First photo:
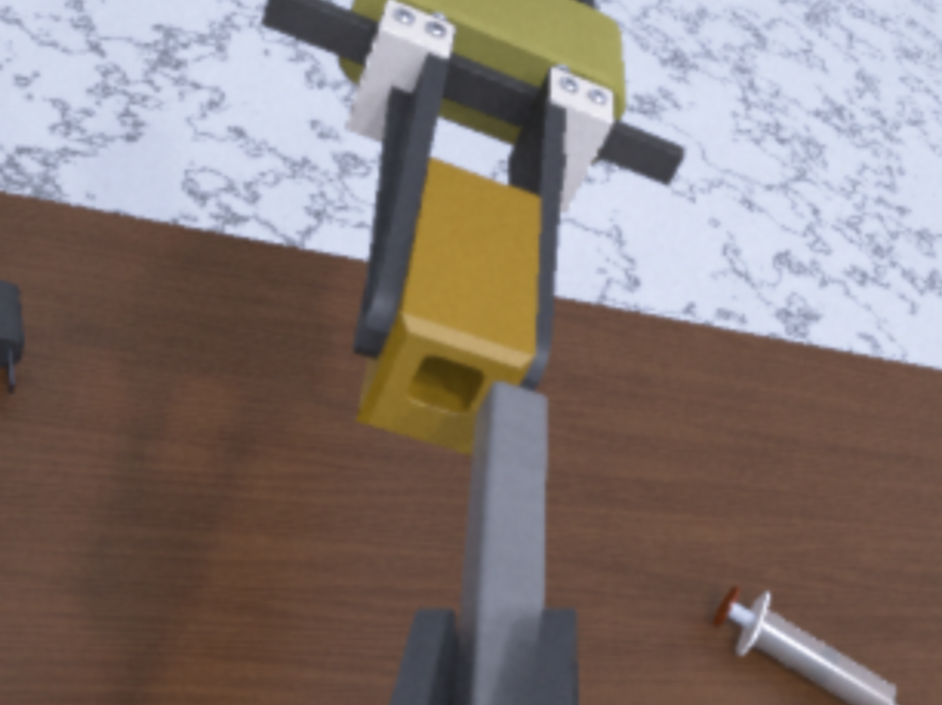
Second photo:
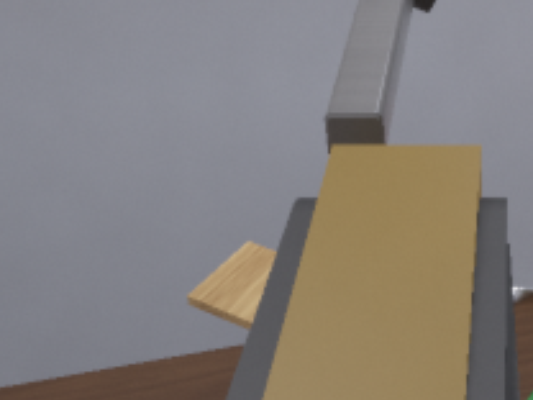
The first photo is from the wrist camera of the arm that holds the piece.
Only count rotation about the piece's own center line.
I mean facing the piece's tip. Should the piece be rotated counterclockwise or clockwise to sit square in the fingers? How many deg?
clockwise, 25.5°
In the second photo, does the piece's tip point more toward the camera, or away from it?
toward
